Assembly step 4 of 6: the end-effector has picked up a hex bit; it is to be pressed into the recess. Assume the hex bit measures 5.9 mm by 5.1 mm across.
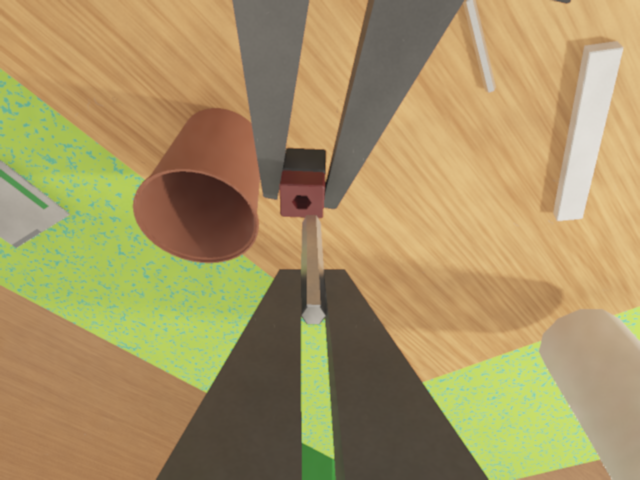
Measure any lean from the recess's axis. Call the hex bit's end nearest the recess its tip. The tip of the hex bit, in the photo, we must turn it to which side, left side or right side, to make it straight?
right

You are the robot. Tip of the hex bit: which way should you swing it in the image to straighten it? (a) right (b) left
a

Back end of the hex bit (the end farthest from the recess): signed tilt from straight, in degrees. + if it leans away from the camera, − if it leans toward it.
-17°

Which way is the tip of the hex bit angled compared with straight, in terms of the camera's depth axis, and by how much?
Away from the camera, 17°

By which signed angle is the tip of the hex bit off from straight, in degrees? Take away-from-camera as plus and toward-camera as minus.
+17°

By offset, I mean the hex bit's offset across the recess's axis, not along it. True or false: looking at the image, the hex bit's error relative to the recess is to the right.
True

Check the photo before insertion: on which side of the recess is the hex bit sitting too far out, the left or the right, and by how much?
The right, 3.7 mm

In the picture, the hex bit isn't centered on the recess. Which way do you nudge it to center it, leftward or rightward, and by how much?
Leftward, 3.7 mm
